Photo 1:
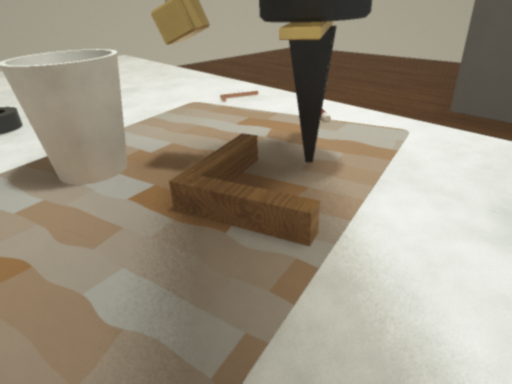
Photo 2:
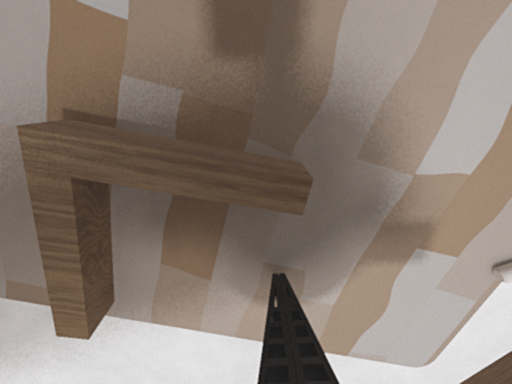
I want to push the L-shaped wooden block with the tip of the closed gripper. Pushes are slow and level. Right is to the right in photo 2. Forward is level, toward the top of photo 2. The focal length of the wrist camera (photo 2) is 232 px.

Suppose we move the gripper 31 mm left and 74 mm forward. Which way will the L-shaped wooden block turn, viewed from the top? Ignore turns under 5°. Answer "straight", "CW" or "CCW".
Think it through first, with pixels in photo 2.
The push goes from [278, 277] to [204, 130].
In photo 2, it goes mostly up.
The center of mass is at [131, 208]. Projected to the push's height, it's at [138, 202].
The push's line passes right of the center of mass.
Pushing up, right of the center of mass, turns it counterclockwise.
Answer: CCW
